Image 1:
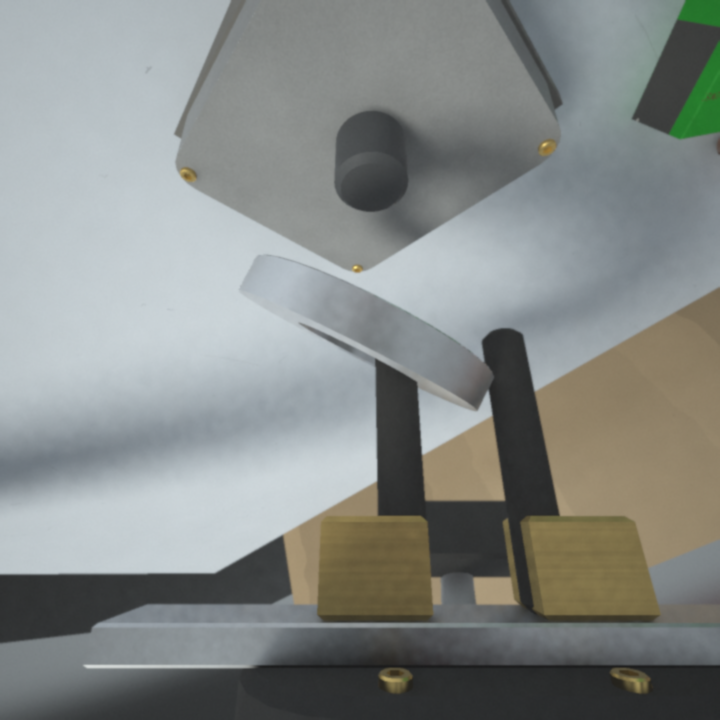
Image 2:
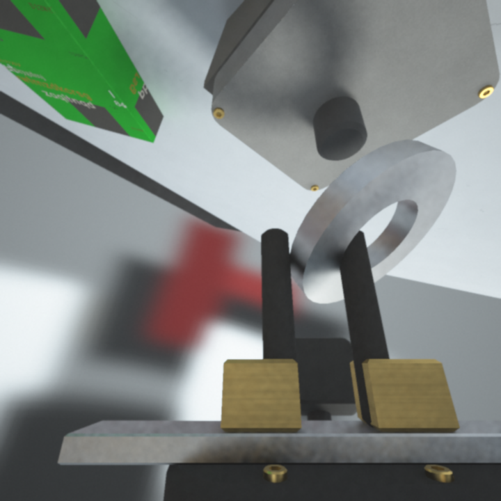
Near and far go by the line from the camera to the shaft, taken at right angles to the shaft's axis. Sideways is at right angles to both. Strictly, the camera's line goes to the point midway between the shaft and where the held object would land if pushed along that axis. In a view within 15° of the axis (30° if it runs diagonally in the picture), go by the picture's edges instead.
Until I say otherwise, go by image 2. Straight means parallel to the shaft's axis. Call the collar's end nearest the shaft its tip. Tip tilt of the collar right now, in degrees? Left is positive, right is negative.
+32°

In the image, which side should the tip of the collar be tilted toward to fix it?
Right

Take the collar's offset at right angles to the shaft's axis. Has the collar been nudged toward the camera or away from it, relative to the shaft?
Toward it

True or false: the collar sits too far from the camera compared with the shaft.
False

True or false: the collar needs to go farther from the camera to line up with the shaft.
True

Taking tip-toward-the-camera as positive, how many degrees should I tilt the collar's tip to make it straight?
4 degrees

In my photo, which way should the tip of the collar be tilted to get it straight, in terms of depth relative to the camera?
Toward the camera

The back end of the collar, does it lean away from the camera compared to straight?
No
